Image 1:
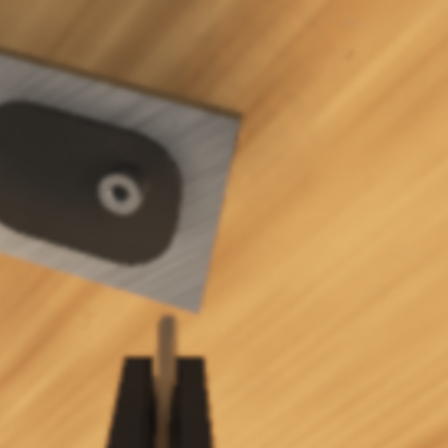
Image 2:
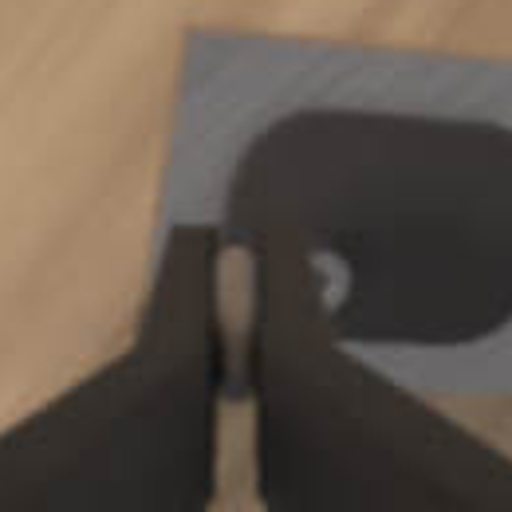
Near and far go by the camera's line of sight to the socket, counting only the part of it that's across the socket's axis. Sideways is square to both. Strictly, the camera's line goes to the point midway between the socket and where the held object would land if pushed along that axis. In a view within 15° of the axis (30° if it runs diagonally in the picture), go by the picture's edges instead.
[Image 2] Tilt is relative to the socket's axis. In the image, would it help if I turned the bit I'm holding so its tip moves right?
No

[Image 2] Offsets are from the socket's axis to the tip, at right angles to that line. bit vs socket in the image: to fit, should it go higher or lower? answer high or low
low

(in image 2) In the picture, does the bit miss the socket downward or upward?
It misses upward in the picture.

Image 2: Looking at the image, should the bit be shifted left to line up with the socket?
No

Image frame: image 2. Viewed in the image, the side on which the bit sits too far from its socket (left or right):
Left

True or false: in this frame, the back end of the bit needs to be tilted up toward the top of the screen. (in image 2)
False
